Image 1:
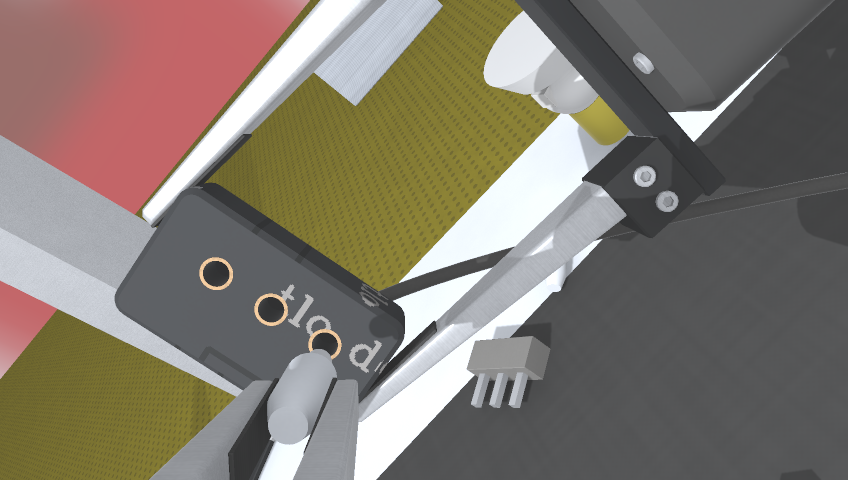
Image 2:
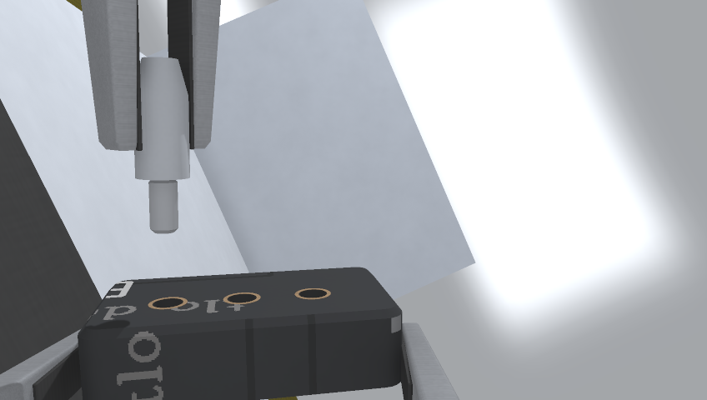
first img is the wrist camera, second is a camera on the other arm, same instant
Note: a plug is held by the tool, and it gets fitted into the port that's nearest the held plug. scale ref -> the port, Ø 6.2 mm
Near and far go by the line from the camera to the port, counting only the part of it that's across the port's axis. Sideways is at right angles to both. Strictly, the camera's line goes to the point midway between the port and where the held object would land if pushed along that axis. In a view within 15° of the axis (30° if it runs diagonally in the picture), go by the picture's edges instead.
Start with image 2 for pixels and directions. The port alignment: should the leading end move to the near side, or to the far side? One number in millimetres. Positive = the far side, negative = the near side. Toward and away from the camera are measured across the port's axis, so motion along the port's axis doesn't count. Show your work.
Image 2: leading end at (164, 232), port at (167, 303)
Image 1: leading end at (319, 359), port at (324, 344)
Let g be the gap along the axis, d the offset away from image 2's camera, and s the offset to the right in image 2
s ≈ 0.1 mm
In image 2 it looks 14.2 mm out along the axis: 0.95 g + 0.3 d = 14.2
In image 1 it looks 3.4 mm out along the axis: 0.32 g + 0.94 d - 0.1 s = 3.4
Solving: g = 15.5 mm, d = -1.6 mm
Final answer: 1.6
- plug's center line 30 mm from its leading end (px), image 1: (292, 415)
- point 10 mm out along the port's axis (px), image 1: (319, 358)
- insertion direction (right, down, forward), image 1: [-0.02, -0.16, 0.99]
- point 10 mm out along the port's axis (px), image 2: (165, 256)
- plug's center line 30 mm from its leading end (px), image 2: (160, 80)
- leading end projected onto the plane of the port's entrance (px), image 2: (168, 305)
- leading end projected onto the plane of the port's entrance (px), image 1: (327, 338)
